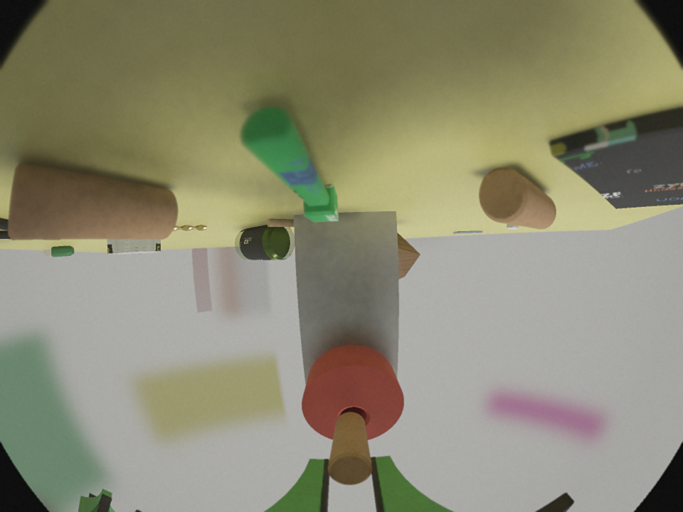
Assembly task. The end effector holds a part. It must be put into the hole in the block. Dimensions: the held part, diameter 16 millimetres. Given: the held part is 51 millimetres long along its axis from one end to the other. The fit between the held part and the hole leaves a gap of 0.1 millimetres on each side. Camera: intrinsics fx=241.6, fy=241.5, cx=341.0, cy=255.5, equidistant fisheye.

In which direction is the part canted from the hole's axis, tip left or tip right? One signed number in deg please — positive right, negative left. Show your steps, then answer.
Tip at (350, 424)
50 mm back along its center line: (350, 469)
If it were straight, that would be at (354, 497)
The difference has a component of 2.1 px left
At about 2.69 px/mm, that's 2.1 / 2.69 = 0.8 mm
Its tail end leans asin(0.8 / 50) = 1° that way, so its tip points right
Answer: 1

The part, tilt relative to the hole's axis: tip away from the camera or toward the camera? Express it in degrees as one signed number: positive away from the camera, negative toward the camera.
20

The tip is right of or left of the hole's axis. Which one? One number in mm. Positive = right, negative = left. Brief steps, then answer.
Tip at (350, 424), hole at (353, 418)
Gap along the axis ≈ 9.7 mm
Pushed straight in, it lands at (349, 413)
Its miss has a component of 3.1 px left
Scale that way ≈ 1.71 px/mm
Offset = 3.1 / 1.71 = 1.8 mm
Answer: -1.8

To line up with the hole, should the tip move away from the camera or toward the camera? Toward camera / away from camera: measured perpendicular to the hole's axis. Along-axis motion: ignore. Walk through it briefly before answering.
Tip at (350, 424), hole at (353, 418)
Gap along the axis ≈ 9.7 mm
Pushed straight in, it lands at (349, 413)
Its miss has a component of 5.0 px toward the camera
Scale that way ≈ 1.22 px/mm
Offset = 5.0 / 1.22 = 4.1 mm
Answer: Away
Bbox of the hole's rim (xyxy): [339, 408, 366, 428]
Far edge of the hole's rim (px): (353, 428)
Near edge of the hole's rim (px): (352, 408)
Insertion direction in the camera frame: [0.00, -0.03, 1.00]
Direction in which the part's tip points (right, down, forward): [0.04, 0.31, 0.95]
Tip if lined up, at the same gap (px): (353, 429)
